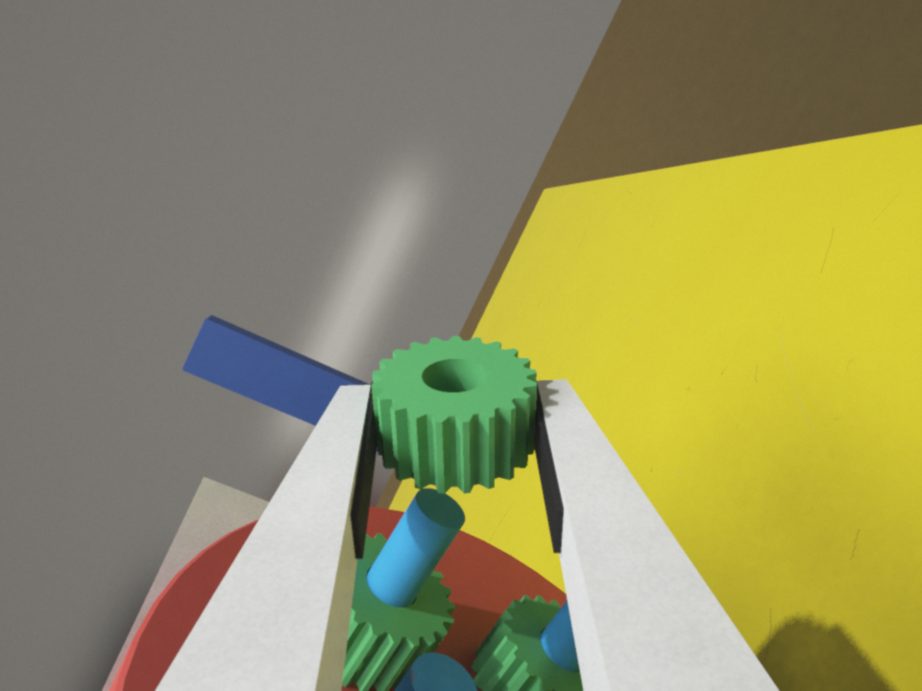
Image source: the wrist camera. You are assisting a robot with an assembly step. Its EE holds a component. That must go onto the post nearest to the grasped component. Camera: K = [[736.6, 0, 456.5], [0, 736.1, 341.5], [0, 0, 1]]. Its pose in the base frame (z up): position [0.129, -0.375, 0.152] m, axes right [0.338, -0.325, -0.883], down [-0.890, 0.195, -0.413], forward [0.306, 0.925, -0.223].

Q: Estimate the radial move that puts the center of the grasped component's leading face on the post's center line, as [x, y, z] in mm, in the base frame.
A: [-0.2, -0.2, -4.4]
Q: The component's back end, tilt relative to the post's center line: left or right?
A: Left
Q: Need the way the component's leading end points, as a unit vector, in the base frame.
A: [-0.63, 0.61, -0.49]
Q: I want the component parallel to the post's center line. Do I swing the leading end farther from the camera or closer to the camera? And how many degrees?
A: 14.5° closer
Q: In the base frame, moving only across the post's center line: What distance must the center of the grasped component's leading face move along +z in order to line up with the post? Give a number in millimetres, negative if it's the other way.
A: -4.4
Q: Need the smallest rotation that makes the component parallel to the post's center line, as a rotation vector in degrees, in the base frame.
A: [19, 23, 4]
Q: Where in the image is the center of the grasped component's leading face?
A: (456, 442)
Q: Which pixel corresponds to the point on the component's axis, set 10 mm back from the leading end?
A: (454, 399)
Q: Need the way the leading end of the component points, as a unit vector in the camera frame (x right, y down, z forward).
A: [0.02, 0.88, 0.48]
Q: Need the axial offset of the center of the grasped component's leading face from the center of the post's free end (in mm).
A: 15.0
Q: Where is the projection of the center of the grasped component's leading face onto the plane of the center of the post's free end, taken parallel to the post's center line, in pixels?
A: (421, 498)
